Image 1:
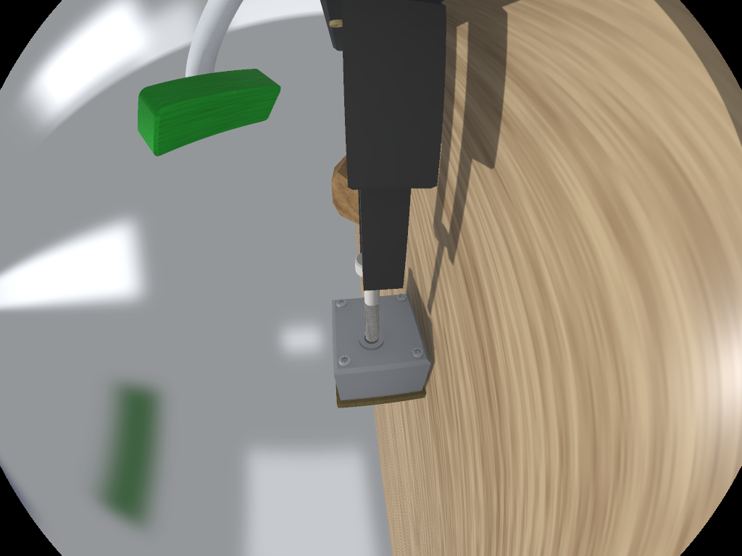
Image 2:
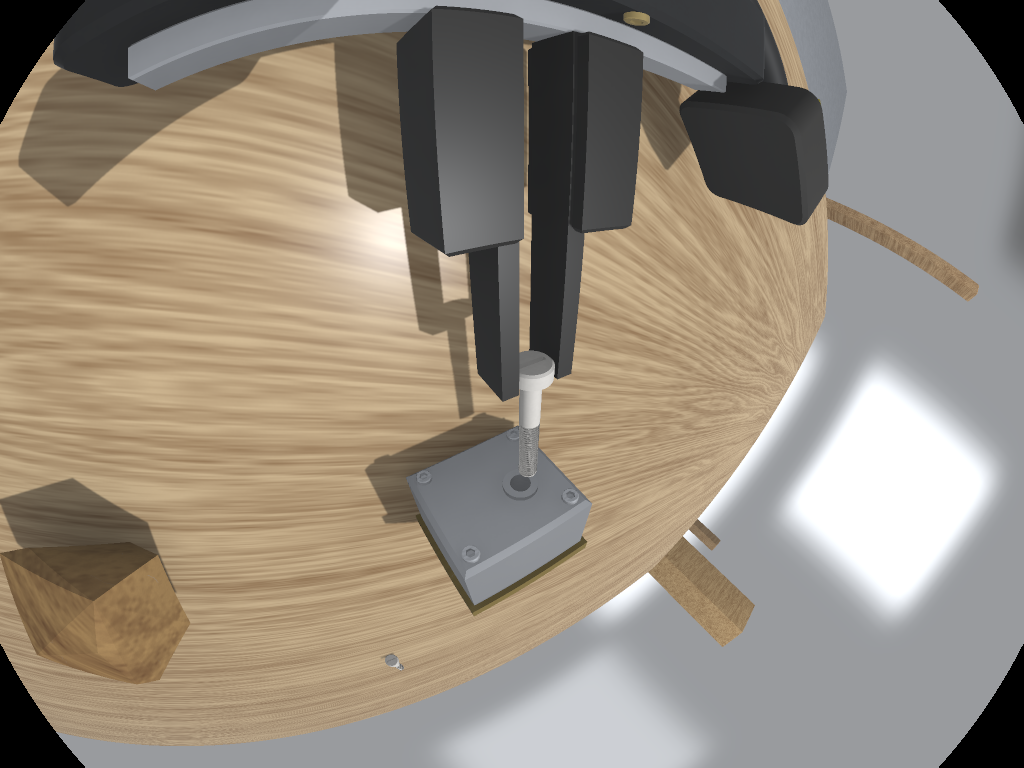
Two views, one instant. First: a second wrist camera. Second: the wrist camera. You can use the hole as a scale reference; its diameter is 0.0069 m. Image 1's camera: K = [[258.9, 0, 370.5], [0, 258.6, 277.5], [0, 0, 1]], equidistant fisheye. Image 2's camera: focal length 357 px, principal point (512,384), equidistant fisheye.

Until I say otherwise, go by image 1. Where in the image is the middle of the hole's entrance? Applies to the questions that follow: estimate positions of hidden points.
(371,338)

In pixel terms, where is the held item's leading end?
(372,336)

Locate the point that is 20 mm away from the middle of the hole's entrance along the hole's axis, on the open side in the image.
(371,309)

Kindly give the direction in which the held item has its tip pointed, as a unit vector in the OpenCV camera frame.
[0.01, 0.77, 0.63]

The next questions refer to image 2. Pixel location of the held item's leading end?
(527,470)

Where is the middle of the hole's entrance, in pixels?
(520,482)

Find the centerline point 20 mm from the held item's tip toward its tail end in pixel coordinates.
(529,427)

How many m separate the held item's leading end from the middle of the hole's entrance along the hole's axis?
0.0048 m

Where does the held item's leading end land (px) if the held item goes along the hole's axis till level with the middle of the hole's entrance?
(527,478)

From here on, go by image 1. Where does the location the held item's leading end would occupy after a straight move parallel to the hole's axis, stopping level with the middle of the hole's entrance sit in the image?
(372,342)

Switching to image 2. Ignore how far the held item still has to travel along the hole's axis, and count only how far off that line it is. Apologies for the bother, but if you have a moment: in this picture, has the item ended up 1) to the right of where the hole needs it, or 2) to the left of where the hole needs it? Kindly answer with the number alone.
1

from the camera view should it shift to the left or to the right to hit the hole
to the left

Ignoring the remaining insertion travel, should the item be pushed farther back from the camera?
No.

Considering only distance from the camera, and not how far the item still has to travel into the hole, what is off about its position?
It is too far from the camera

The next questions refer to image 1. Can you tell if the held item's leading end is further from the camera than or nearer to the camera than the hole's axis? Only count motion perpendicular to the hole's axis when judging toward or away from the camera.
nearer
